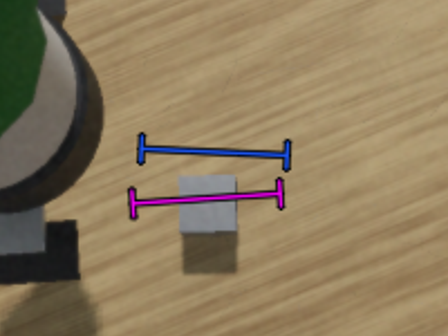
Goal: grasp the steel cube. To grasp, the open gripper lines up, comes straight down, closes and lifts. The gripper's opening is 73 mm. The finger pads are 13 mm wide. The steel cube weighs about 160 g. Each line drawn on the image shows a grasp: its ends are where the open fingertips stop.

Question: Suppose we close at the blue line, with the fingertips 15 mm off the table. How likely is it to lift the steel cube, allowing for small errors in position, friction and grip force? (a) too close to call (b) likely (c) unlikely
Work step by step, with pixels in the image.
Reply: Open fingertips: (141, 148) and (287, 155)
Way in: clear.
Between the pads: nothing. They close 6 mm to the side of it.
Answer: c
